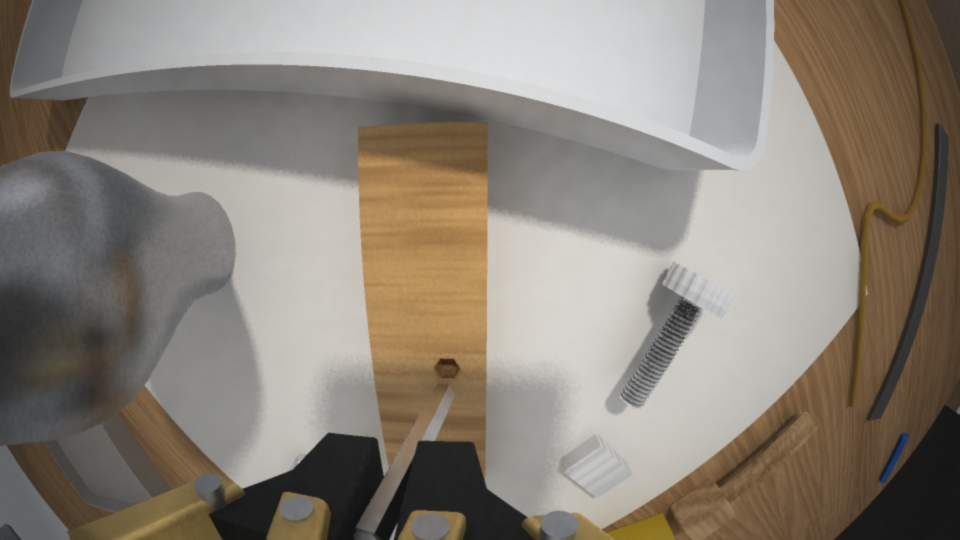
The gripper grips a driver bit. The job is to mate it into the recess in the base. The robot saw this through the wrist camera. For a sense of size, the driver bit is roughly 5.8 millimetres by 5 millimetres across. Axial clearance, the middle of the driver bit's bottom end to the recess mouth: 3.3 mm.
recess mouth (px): (447, 369)
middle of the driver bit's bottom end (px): (444, 392)
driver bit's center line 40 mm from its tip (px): (384, 509)
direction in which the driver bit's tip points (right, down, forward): [0.15, -0.18, 0.97]
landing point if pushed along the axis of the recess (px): (445, 385)
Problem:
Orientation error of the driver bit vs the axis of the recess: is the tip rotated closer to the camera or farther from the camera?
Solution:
farther
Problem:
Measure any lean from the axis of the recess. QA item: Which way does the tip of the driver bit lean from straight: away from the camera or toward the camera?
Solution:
The tip leans 2.0° away from the camera.
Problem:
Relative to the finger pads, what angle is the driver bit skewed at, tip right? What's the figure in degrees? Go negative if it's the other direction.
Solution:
8.6
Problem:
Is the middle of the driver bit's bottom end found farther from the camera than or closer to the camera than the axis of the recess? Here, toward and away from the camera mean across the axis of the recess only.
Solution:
farther
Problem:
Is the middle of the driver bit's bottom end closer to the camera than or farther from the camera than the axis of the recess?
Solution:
farther
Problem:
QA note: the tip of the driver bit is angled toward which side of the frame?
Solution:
Right
